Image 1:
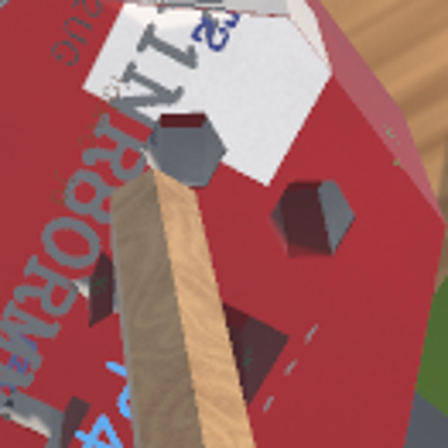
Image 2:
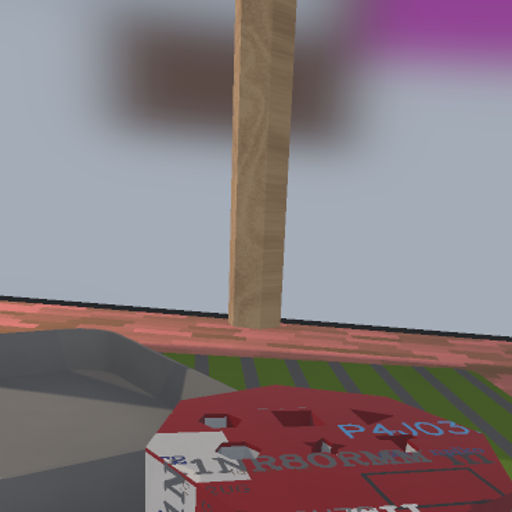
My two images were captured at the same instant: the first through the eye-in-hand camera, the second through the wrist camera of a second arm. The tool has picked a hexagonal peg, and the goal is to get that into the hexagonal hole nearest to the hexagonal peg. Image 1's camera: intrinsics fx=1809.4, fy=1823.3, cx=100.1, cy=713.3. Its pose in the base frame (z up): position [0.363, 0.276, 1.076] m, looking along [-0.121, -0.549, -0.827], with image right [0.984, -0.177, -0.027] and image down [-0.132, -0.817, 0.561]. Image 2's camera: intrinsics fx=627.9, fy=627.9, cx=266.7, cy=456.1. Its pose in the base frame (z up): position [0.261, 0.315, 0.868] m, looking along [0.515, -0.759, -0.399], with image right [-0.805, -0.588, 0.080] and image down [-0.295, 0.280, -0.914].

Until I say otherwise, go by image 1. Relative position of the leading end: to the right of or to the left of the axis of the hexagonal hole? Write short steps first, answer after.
Leading end at (152, 215), hexagonal hole at (183, 151)
Gap along the axis ≈ 34.8 mm
Pushed straight in, it lands at (153, 137)
Its miss has a component of 30.2 px left
Scale that way ≈ 6.64 px/mm
Offset = 30.2 / 6.64 = 4.5 mm
Answer: left
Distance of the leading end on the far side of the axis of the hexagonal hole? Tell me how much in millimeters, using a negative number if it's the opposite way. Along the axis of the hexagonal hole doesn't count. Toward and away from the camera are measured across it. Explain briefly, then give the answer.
Image 1: leading end at (152, 215), hexagonal hole at (183, 151)
Image 2: leading end at (253, 324), hexagonal hole at (238, 450)
Let g be the gap along the axis, d the offset away from image 1's camera, and s the offset to the right in image 1
s ≈ -4.6 mm
In image 1 it looks 7.9 mm out along the axis: 0.29 g + 0.96 d + 0.03 s = 7.9
In image 2 it looks 30.1 mm out along the axis: 0.92 g + 0.28 d + 0.28 s = 30.1
Solving: g = 34.8 mm, d = -2.1 mm
Answer: -2.1
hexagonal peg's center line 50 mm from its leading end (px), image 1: (179, 371)
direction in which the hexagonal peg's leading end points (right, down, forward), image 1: [-0.04, -0.57, 0.82]
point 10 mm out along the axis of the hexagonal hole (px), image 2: (241, 415)
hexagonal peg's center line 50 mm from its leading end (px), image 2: (262, 84)
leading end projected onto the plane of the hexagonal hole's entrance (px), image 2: (244, 457)
